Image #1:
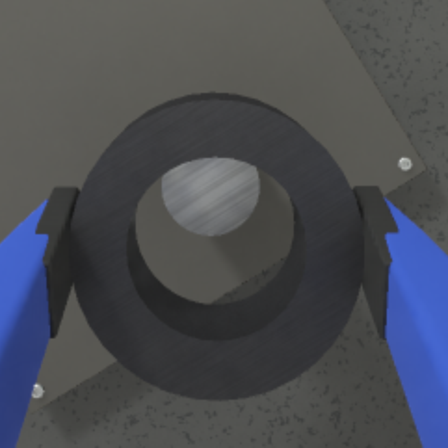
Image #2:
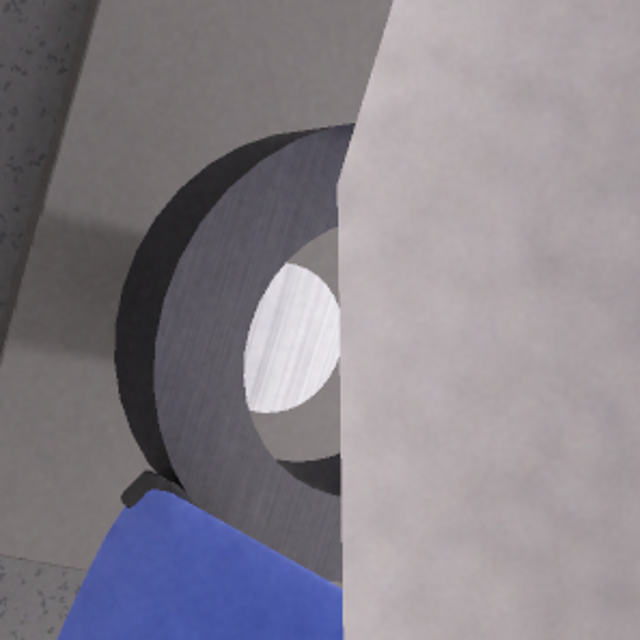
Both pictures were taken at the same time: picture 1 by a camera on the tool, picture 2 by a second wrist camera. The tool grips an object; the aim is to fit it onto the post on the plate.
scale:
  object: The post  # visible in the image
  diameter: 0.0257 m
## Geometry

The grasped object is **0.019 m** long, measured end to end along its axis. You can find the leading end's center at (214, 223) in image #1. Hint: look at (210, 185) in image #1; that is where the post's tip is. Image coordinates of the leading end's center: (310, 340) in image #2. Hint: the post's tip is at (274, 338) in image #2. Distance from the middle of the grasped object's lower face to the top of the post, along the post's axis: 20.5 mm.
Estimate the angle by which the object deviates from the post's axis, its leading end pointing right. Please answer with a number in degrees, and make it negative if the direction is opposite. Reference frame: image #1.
1

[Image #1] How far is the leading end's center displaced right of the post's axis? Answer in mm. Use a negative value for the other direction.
0

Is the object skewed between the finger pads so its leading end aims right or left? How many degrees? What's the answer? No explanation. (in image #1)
1° left

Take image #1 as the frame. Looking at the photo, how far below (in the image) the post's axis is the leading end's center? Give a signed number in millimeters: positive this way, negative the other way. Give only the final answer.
5

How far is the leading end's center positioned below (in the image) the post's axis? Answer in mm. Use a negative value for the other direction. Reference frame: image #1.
5
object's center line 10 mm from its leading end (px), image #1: (215, 235)
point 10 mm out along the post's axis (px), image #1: (211, 193)
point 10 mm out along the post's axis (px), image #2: (299, 348)
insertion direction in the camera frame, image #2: [-0.29, -0.21, 0.94]
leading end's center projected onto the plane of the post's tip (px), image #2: (256, 321)
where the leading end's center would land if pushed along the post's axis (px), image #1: (212, 203)
